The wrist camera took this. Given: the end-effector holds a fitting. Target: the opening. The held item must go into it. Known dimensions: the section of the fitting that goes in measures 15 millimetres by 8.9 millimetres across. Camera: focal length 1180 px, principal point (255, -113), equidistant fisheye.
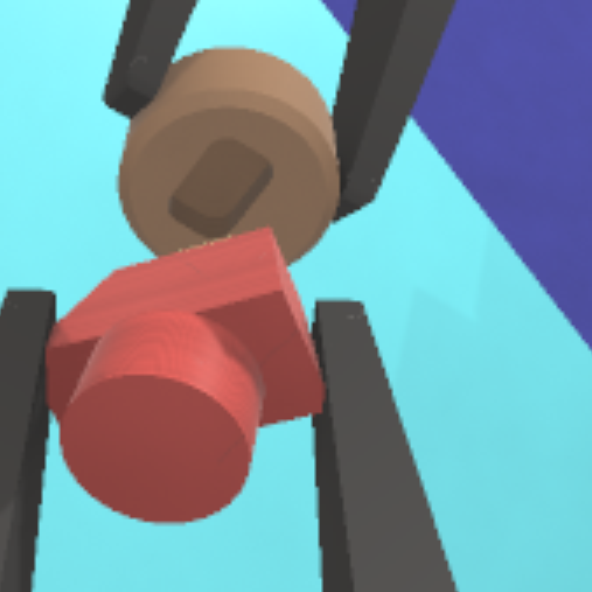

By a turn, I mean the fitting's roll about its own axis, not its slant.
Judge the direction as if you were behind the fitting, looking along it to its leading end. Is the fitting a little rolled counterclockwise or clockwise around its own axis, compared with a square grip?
Counterclockwise
